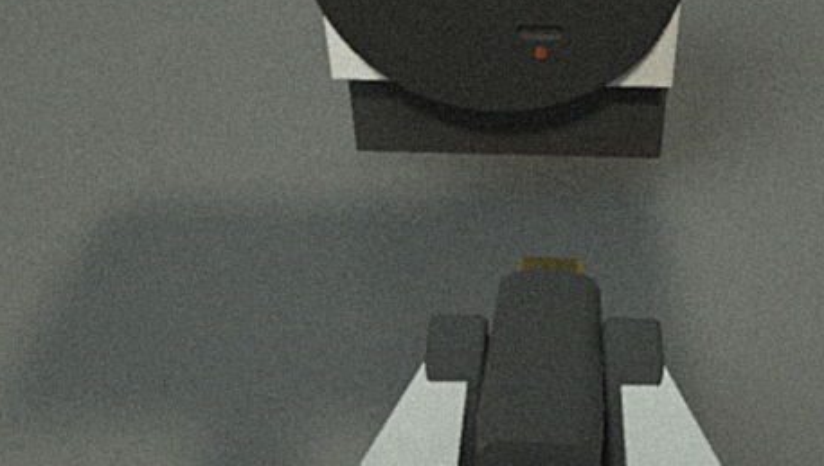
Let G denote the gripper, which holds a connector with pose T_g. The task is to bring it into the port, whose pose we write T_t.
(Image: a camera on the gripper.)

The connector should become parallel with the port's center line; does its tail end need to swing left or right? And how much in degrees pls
right, 2 degrees
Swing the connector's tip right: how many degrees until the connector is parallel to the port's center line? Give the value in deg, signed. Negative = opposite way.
-2
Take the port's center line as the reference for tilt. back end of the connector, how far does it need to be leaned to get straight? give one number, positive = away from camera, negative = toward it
+15°
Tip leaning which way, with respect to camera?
Away from the camera.
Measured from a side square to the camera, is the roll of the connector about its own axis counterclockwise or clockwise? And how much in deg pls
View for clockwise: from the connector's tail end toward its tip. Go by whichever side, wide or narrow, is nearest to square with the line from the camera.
counterclockwise, 2 degrees
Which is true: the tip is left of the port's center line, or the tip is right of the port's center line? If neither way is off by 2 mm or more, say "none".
right
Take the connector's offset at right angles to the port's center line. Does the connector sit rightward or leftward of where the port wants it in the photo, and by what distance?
Rightward, 3 mm
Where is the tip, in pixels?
(552, 265)
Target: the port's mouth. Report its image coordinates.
(540, 32)
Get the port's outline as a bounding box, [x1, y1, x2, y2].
[516, 25, 565, 39]
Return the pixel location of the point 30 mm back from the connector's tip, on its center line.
(538, 442)
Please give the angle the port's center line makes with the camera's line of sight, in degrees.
32 degrees
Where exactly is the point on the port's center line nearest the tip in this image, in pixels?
(527, 264)
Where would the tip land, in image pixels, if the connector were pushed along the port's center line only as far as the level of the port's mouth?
(558, 33)
